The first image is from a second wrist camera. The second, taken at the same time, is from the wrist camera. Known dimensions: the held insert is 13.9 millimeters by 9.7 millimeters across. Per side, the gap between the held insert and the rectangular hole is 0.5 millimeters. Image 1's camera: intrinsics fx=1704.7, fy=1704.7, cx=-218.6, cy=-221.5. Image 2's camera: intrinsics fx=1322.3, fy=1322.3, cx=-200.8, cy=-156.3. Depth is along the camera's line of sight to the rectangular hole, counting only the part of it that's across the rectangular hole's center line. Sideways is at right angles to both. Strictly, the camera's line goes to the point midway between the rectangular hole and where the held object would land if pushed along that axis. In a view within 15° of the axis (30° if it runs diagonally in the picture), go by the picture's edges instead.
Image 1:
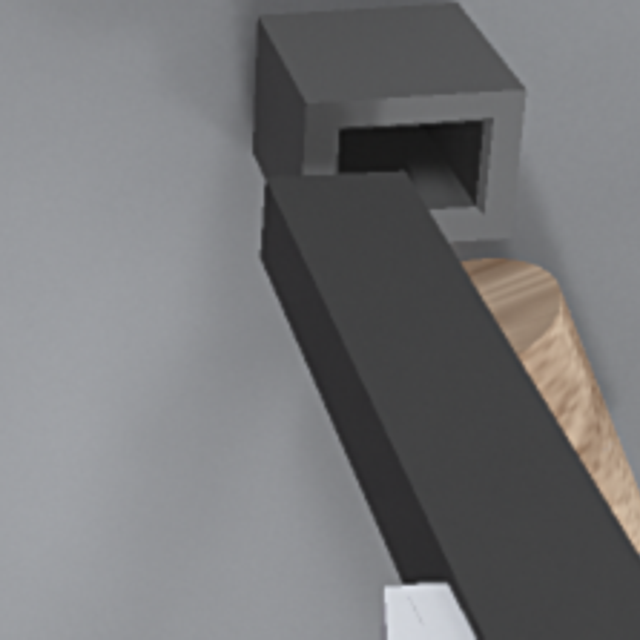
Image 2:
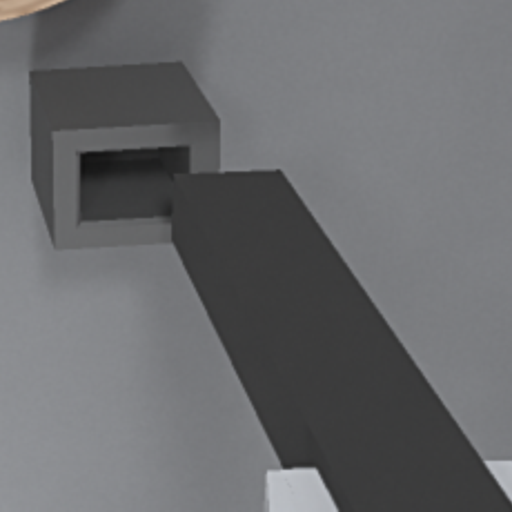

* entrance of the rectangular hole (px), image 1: [410, 171]
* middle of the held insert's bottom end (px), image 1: [331, 215]
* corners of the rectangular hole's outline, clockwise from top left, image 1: [341, 132], [486, 123], [478, 210], [336, 219]
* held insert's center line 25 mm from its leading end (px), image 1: [421, 386]
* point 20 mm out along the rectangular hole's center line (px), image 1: [486, 295]
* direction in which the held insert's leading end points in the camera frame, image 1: [-0.01, -0.36, 0.93]
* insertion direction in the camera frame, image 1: [-0.01, -0.36, 0.93]
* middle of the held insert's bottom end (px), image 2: [225, 204]
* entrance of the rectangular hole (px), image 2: [136, 186]
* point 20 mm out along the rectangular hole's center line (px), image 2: [177, 273]
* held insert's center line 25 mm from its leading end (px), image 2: [295, 324]
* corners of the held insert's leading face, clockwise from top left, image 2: [173, 174], [280, 169], [276, 235], [171, 239]
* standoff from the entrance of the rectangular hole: 6.2 mm
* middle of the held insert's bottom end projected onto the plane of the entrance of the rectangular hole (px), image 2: [211, 180]
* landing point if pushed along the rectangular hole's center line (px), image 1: [313, 179]
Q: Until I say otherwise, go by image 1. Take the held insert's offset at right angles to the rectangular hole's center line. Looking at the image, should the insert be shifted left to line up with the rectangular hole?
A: No
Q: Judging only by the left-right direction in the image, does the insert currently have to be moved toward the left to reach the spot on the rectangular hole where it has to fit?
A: No
